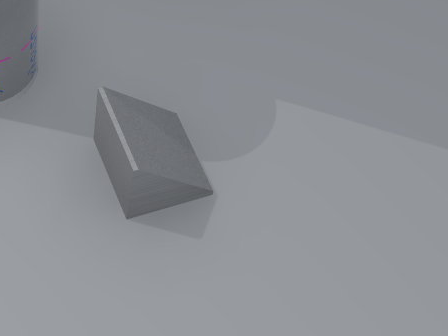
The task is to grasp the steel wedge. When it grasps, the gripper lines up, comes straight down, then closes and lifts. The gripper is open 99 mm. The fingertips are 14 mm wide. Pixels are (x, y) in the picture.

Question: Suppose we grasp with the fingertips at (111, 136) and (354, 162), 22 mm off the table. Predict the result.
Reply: A finger hits the steel wedge on the way in.
